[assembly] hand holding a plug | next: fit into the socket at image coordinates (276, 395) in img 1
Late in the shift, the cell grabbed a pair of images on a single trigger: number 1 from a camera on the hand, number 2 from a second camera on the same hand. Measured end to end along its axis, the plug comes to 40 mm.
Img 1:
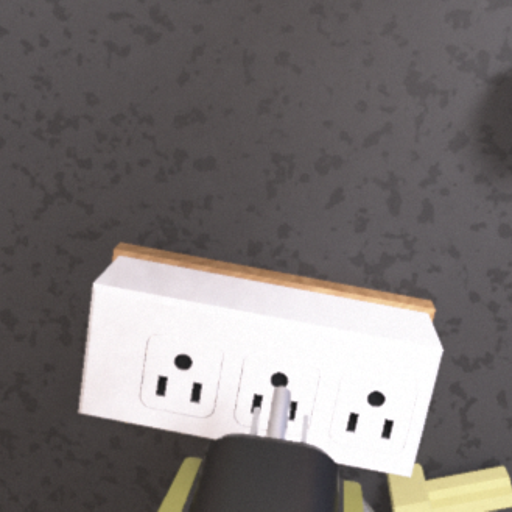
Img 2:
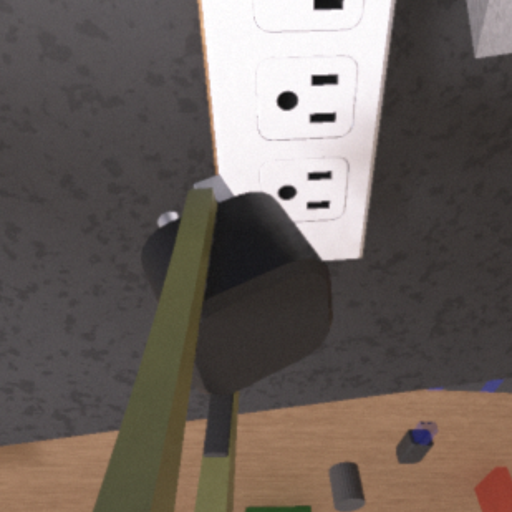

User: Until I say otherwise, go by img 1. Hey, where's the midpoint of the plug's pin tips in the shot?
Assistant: (282, 405)
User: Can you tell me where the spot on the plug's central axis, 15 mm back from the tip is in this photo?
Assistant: (273, 466)
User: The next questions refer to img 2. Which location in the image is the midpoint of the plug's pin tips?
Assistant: (191, 209)
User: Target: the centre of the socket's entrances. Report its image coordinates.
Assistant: (306, 100)
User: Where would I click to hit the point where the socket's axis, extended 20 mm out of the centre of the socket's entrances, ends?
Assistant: (316, 135)
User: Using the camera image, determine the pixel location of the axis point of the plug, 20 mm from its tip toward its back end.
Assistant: (224, 265)
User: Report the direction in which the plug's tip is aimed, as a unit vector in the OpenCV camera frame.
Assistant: [-0.46, -0.61, 0.65]
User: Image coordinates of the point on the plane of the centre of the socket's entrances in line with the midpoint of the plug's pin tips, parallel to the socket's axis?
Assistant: (196, 106)
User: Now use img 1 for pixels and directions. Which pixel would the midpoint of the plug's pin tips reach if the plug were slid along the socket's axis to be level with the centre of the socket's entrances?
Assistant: (290, 310)
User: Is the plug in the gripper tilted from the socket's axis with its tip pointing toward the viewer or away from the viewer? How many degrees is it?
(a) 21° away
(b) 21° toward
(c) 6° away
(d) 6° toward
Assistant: b
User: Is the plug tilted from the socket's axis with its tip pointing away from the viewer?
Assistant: no
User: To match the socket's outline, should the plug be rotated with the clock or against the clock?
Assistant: with
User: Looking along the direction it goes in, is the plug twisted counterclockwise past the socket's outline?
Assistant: Yes.
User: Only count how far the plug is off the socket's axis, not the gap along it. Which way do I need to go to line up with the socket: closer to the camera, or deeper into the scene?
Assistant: Deeper into the scene.
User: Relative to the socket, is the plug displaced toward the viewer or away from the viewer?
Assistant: Toward the viewer
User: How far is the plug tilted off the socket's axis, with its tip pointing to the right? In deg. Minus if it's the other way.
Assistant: +3
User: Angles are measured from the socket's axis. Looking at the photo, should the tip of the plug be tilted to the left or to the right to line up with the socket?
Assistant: To the left.
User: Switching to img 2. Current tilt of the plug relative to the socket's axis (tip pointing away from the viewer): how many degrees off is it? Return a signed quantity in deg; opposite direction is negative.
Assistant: -2
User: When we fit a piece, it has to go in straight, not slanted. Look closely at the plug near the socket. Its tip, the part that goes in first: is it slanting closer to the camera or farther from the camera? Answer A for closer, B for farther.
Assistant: A
